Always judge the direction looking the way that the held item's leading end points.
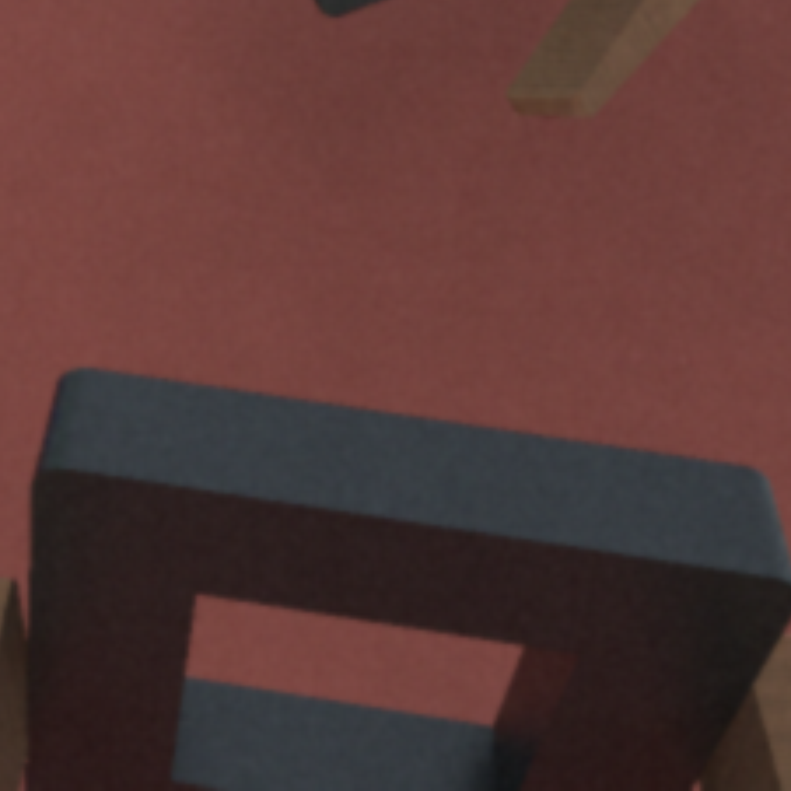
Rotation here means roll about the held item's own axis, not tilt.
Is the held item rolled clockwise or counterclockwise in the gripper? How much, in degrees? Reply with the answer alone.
6° clockwise

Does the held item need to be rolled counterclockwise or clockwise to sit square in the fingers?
counterclockwise
